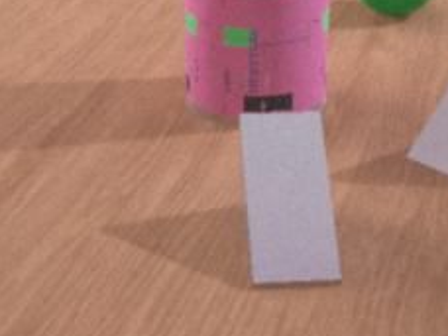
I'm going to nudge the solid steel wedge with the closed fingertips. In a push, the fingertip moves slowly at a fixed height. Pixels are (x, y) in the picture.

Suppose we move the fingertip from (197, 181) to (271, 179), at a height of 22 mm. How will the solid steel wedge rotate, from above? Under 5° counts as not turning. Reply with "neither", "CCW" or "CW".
CW
